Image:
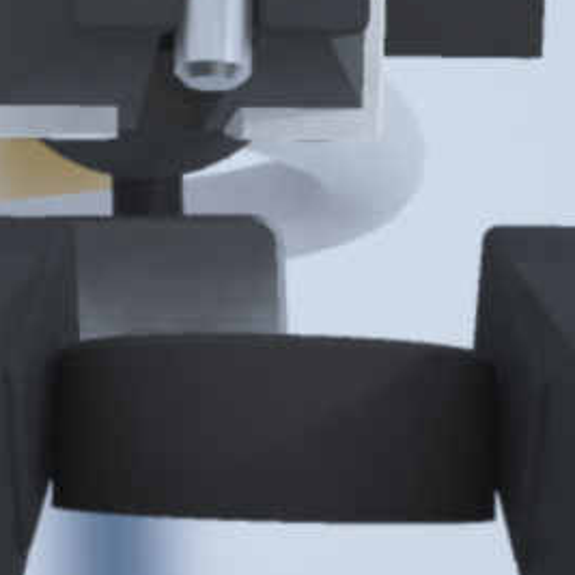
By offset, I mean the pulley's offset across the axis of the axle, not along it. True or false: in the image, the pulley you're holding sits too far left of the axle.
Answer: False
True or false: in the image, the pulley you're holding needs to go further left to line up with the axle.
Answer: True
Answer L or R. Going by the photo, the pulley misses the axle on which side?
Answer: R
